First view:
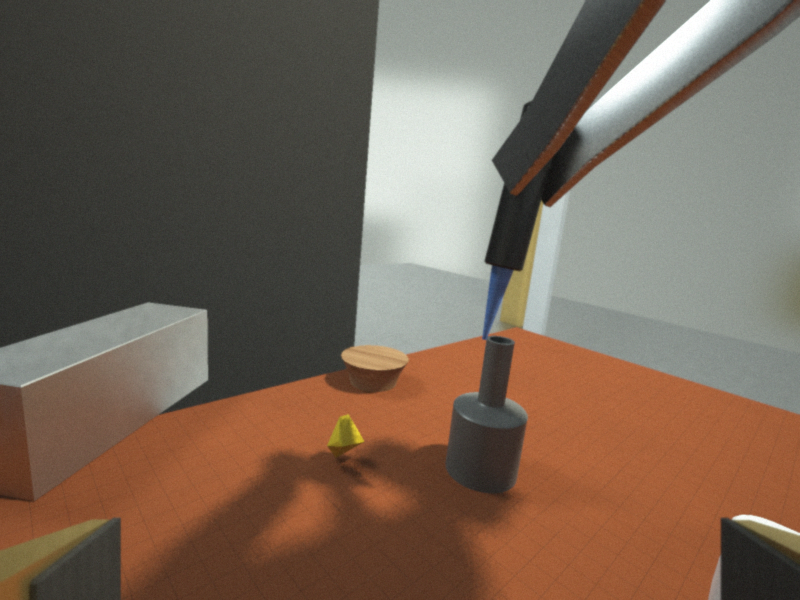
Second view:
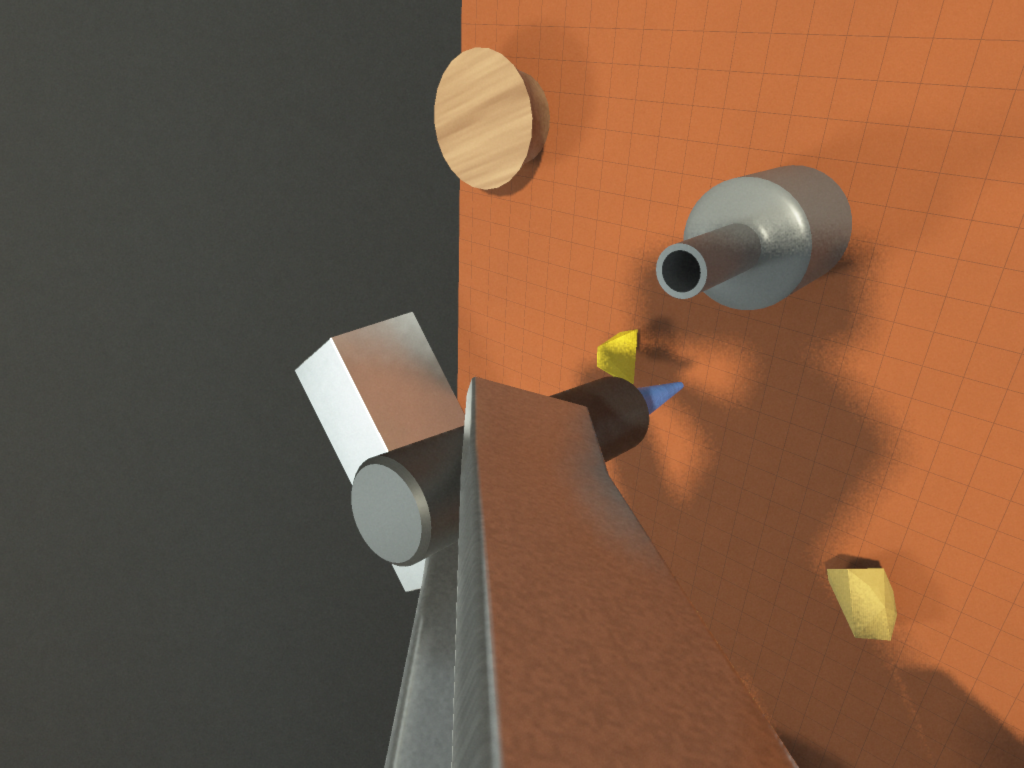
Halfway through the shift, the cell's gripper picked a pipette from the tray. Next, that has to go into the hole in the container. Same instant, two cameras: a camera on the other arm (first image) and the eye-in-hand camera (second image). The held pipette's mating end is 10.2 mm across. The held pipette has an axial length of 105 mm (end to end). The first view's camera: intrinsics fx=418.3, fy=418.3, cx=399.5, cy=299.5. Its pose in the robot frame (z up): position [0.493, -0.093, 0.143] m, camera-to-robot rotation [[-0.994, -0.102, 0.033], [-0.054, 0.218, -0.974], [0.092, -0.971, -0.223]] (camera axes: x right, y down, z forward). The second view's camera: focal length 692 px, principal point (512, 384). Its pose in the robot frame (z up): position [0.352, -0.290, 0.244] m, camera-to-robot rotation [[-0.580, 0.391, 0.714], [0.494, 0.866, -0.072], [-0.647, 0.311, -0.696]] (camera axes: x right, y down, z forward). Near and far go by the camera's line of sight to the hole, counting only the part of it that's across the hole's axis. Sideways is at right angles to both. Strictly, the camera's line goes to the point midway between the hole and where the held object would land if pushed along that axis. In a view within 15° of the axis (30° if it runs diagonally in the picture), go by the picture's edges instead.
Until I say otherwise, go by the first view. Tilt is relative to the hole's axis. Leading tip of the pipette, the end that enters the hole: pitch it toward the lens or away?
Away
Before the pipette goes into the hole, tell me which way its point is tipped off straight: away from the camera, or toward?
Toward
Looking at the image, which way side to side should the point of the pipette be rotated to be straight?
Right
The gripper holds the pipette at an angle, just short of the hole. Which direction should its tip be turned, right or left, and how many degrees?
Right, 5.9 degrees
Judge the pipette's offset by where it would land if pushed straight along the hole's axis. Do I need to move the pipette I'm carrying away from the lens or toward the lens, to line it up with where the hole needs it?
I need to move it away from the lens.
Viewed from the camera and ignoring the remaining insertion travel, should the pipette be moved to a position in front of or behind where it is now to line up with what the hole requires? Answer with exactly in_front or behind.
behind
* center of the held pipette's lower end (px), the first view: (484, 339)
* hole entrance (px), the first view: (500, 340)
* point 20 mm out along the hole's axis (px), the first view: (506, 303)
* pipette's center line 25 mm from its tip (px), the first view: (497, 287)
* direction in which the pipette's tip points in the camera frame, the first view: [-0.22, 0.97, 0.14]
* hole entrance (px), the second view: (680, 271)
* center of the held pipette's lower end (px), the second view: (679, 385)
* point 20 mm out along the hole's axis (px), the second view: (641, 287)
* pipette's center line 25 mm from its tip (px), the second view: (635, 404)
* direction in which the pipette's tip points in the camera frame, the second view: [0.61, -0.18, 0.77]
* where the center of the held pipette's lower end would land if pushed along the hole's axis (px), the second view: (692, 377)
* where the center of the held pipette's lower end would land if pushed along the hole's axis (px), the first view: (481, 354)
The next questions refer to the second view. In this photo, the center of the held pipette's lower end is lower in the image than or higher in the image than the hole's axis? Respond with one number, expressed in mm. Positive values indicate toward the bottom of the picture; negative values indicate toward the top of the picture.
27
